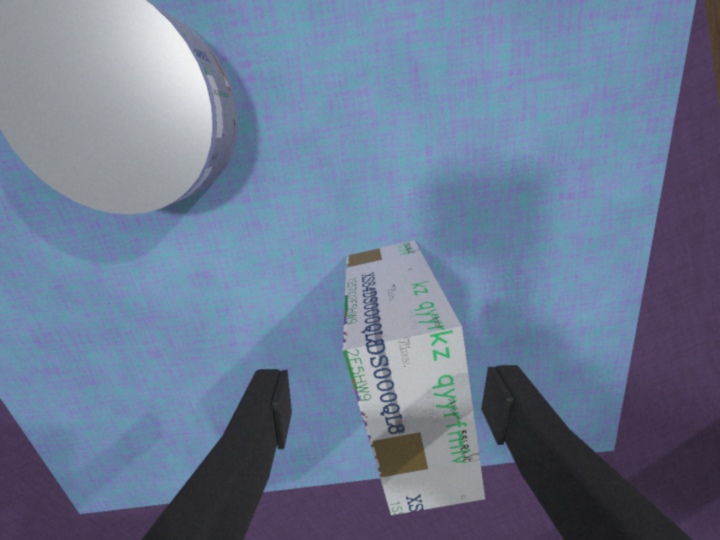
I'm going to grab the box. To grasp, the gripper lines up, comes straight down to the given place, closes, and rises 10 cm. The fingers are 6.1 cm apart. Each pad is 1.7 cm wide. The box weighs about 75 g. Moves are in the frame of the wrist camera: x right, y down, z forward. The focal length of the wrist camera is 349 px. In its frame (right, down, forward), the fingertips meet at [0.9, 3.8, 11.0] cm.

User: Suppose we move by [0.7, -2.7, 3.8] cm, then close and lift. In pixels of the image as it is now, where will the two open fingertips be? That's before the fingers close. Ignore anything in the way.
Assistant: [323, 296] and [467, 294]

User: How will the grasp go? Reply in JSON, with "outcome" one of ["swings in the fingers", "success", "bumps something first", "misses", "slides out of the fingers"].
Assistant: {"outcome": "success"}

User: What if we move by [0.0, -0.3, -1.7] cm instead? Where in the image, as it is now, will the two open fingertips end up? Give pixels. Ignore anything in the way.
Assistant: [277, 401] and [506, 396]

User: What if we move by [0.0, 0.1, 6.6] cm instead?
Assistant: [316, 346] and [437, 345]

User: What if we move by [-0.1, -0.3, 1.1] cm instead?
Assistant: [292, 371] and [469, 368]

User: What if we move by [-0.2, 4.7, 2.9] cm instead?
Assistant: [299, 482] and [452, 479]
